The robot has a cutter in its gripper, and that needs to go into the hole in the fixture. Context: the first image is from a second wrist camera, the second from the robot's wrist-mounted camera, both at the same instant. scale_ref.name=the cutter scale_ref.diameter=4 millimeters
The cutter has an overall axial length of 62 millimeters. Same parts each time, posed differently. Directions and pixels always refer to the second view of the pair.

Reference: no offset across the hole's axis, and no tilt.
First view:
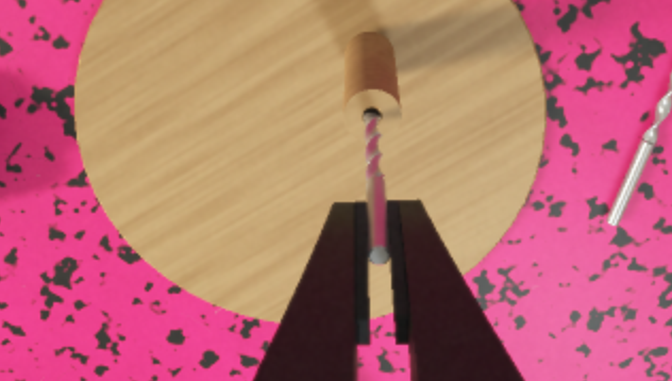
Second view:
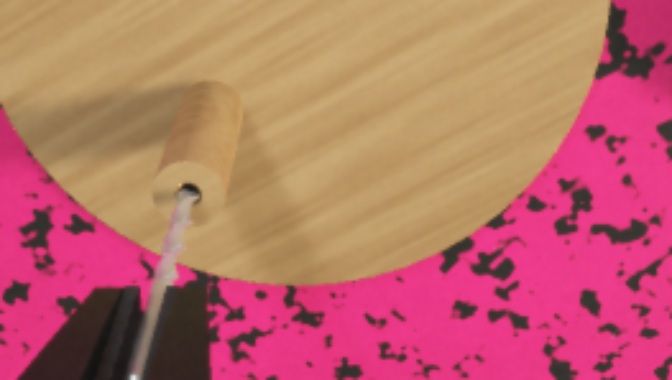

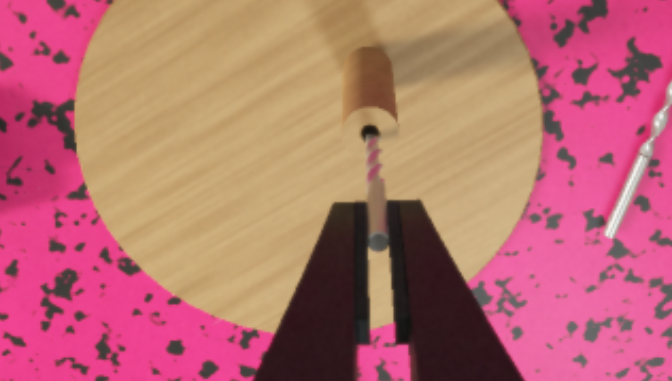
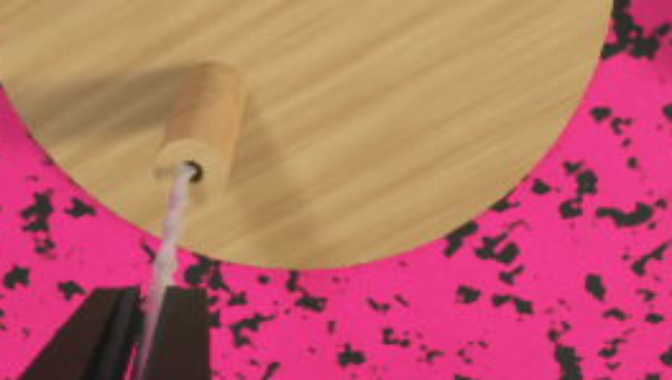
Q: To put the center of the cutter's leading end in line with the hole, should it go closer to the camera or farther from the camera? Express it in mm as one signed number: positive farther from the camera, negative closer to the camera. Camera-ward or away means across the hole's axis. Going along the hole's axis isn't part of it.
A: 1
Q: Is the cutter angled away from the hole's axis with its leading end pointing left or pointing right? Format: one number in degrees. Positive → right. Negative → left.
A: -3
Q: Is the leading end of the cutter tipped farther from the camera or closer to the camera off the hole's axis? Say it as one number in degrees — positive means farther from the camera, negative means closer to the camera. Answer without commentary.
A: -7
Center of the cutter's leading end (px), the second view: x=185, y=168
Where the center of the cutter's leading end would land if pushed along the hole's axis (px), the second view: x=186, y=167
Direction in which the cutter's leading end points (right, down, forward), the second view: [0.00, -0.62, 0.78]

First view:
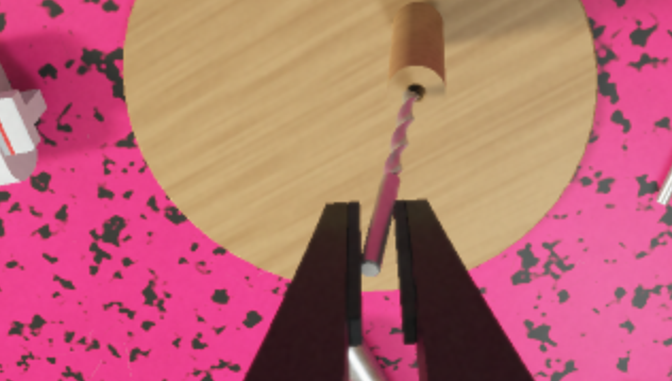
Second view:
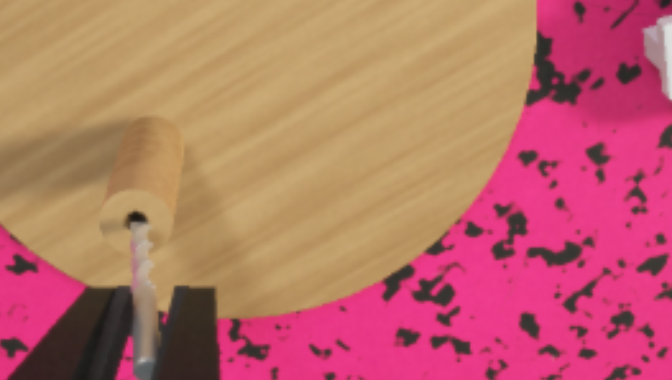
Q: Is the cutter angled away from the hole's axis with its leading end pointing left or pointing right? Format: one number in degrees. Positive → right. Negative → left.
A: -5
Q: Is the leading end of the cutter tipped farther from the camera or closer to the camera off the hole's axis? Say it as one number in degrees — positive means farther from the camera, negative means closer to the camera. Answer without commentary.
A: 6
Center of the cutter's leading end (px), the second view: x=141, y=226
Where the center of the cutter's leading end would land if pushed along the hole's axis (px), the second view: x=141, y=223
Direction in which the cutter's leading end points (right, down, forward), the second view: [-0.18, -0.38, 0.91]
